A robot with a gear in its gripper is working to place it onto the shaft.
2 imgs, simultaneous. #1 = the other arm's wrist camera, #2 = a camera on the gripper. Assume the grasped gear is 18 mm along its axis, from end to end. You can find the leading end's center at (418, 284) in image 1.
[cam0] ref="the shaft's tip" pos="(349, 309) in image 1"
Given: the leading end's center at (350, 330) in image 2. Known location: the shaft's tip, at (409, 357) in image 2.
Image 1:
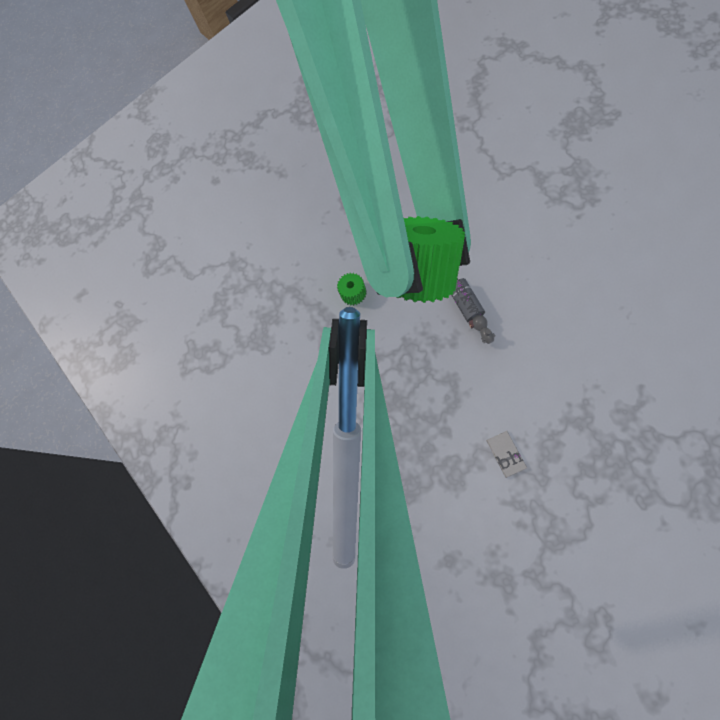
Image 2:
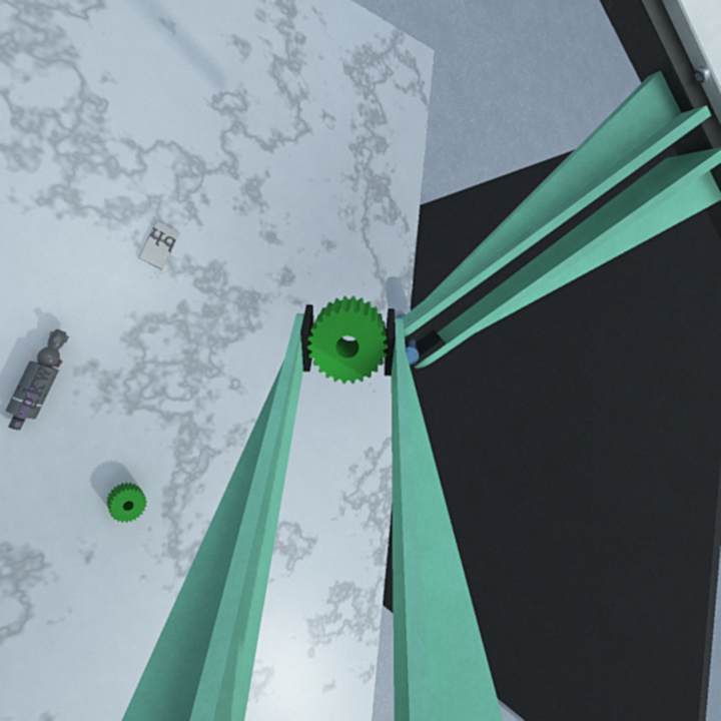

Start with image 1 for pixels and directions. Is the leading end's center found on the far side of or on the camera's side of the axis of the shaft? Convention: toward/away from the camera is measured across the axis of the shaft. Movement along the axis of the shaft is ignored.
far side

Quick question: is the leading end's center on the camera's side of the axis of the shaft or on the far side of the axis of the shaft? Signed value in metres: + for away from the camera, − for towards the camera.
0.0109

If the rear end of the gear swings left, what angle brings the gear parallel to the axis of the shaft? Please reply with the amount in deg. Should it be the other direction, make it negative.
0
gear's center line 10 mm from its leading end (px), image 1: (421, 255)
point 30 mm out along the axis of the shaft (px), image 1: (352, 215)
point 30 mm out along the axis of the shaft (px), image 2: (417, 390)
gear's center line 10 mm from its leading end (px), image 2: (348, 339)
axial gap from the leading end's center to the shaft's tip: 0.0049 m
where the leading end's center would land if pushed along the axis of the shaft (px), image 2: (350, 326)
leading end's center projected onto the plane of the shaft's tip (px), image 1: (416, 297)

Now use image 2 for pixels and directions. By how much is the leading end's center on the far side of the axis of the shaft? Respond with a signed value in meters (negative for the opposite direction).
-0.0124

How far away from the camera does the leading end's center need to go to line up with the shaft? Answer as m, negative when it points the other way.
0.0124
